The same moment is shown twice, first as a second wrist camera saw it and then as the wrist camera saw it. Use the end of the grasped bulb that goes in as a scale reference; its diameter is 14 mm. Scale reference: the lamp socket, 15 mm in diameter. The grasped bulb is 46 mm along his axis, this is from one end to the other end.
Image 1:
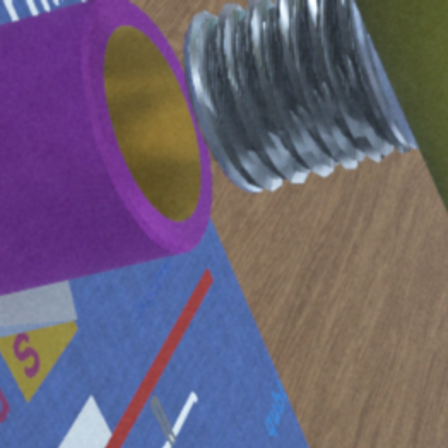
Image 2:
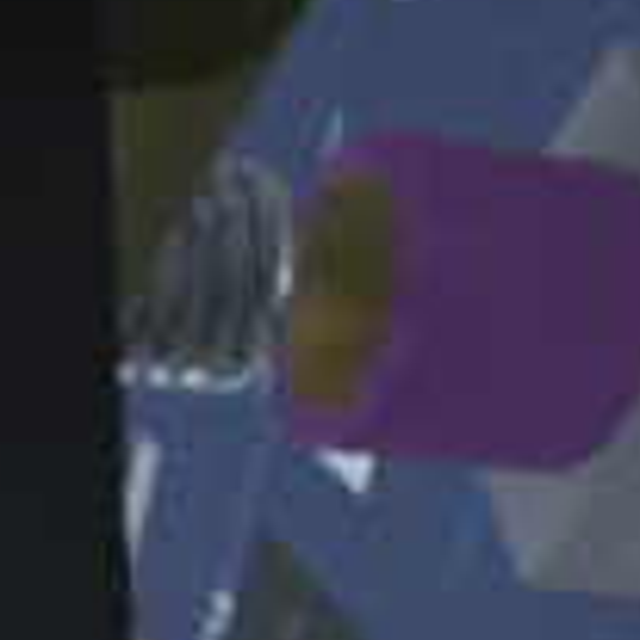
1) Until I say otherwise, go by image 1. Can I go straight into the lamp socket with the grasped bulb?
Yes. It's lined up and straight, so guide it straight in.
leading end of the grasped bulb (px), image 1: (224, 106)
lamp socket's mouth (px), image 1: (155, 124)
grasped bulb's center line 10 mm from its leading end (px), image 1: (347, 71)
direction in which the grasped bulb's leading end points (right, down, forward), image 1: [-0.95, 0.21, 0.22]
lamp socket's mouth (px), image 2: (335, 292)
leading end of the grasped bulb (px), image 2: (250, 281)
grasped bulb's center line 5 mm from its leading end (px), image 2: (175, 273)
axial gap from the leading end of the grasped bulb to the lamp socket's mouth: 5.8 mm
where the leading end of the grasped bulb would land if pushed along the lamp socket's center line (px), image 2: (336, 292)
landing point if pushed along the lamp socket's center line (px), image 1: (154, 124)
